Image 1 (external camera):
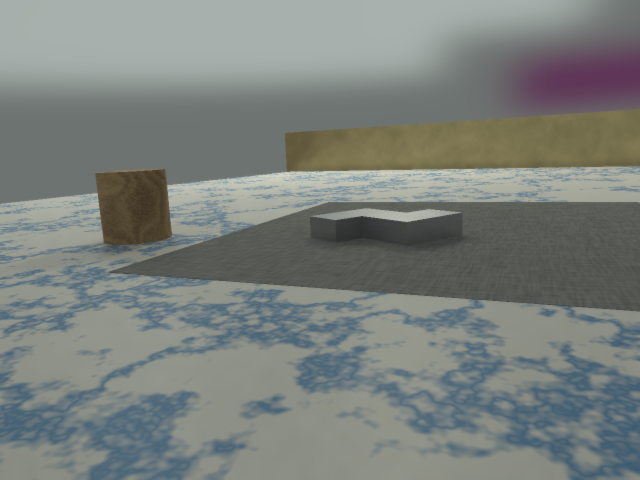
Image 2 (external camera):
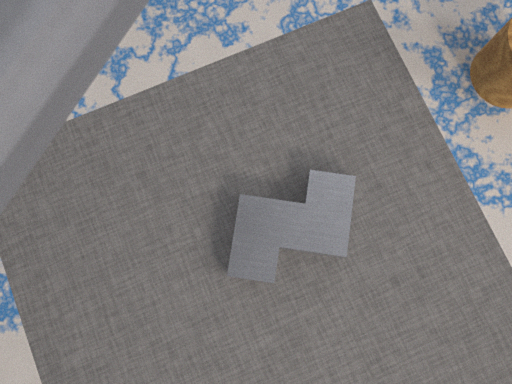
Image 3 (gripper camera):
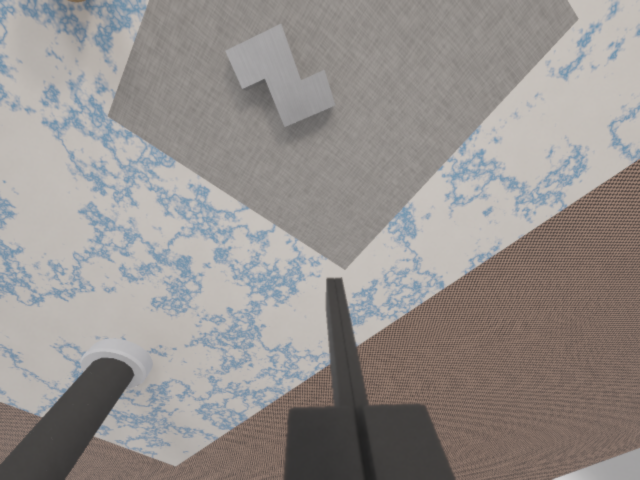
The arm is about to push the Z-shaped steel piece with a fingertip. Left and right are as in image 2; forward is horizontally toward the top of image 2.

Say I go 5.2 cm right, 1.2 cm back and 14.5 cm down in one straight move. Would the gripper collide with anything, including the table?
No.
